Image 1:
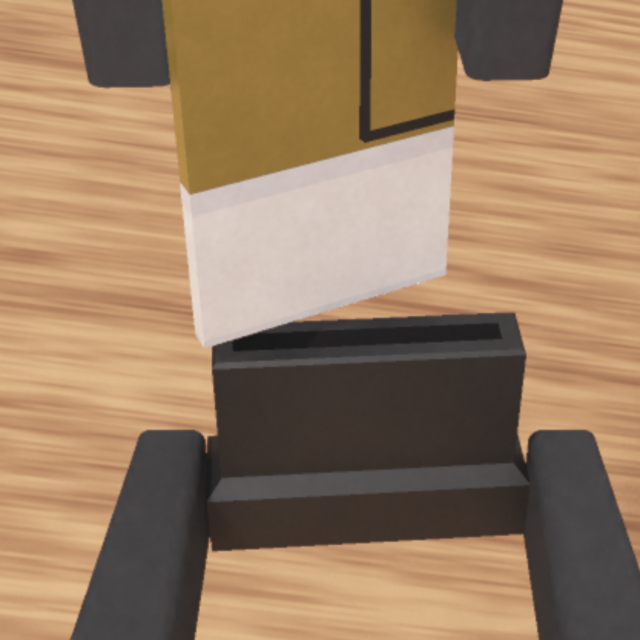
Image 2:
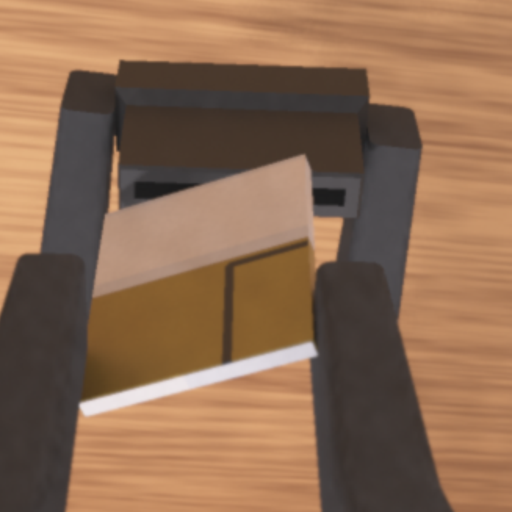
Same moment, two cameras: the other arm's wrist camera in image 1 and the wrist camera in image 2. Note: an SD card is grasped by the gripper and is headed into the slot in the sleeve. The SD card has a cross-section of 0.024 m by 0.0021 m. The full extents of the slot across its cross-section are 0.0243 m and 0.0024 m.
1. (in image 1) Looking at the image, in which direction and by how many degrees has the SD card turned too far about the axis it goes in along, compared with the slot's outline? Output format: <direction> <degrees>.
counterclockwise 22
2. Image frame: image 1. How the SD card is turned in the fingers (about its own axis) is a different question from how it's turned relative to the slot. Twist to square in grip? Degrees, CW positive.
+22°
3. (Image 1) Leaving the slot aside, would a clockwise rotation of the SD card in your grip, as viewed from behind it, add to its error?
No
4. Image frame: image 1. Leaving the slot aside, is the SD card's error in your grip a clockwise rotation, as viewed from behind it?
No
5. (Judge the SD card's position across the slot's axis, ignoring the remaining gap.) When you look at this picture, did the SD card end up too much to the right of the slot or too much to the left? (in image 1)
left
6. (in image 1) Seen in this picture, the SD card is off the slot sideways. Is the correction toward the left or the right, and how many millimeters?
Toward the right, 3.9 mm
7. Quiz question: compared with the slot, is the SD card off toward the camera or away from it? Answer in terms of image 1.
Away from it
